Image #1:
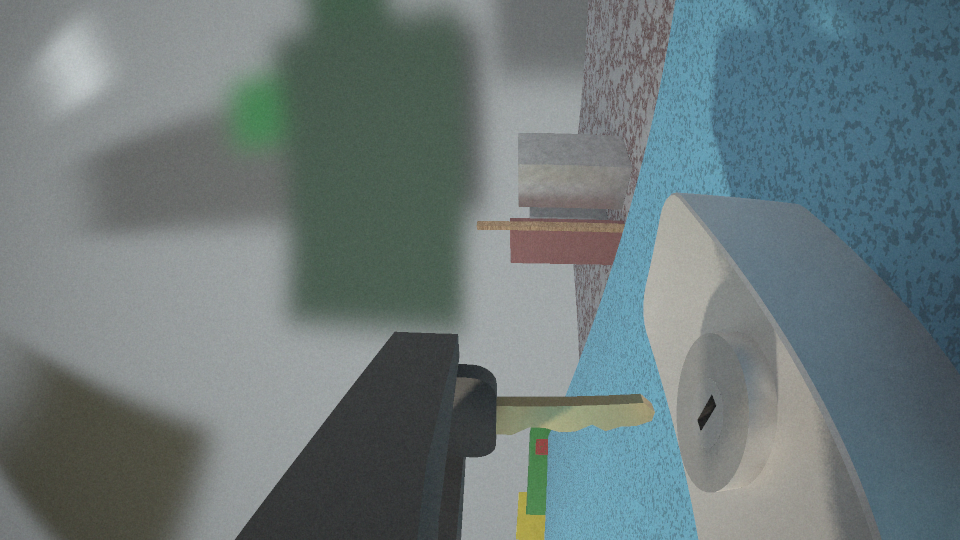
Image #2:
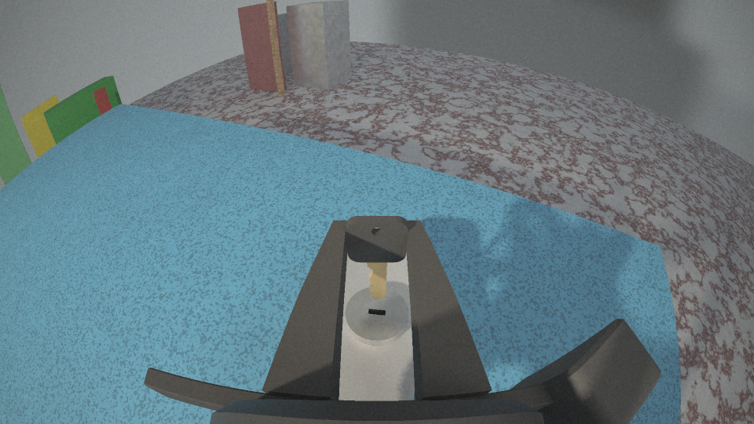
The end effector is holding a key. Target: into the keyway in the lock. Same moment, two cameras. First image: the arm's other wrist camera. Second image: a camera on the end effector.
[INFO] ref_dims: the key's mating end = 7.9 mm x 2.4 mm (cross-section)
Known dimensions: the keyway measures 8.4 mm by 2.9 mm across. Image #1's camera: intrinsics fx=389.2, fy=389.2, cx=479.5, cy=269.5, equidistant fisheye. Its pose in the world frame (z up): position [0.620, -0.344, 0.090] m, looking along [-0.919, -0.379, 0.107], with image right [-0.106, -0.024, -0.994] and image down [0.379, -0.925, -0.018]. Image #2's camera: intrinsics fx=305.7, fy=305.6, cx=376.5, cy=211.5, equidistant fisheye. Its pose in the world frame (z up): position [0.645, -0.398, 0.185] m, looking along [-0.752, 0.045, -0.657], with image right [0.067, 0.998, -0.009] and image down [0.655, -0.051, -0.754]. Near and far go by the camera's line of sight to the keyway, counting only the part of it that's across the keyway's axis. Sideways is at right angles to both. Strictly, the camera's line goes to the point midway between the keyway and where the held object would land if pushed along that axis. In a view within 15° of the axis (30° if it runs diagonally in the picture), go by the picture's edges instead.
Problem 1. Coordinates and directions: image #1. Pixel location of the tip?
(651,412)
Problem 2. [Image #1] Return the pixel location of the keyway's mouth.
(706,413)
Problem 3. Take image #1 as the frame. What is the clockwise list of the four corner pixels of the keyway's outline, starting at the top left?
(712,393), (716,405), (700,431), (697,419)
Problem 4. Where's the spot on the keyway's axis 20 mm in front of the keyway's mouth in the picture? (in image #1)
(609,419)
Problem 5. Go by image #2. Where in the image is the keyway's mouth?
(376,312)
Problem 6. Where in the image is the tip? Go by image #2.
(377,297)
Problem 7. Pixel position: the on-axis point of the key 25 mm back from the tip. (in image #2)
(377,265)
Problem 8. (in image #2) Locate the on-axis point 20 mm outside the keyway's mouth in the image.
(376,289)
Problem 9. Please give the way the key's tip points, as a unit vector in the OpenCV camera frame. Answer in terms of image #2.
[0.00, 0.73, 0.69]
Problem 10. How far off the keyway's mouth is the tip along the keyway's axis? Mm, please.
11.5 mm
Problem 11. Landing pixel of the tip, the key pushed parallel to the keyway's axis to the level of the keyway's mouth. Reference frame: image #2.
(377,309)
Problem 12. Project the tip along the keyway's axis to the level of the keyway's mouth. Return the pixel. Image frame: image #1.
(704,408)
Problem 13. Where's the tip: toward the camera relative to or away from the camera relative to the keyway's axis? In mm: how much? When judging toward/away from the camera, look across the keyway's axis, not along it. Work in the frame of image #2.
away, 1.3 mm
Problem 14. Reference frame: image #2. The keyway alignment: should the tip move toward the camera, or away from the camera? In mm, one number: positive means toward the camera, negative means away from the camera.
1.3
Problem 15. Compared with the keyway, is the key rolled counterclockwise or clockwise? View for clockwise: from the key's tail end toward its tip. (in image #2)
counterclockwise
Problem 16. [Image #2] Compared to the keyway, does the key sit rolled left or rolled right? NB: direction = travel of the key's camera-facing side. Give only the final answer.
right
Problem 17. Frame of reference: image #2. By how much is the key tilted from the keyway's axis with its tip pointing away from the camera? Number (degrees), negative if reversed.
2
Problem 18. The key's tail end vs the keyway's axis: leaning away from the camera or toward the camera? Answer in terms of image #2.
toward
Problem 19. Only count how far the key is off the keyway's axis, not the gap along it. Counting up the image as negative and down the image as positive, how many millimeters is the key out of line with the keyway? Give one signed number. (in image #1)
-1.0 mm
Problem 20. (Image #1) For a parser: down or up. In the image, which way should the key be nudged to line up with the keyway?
down
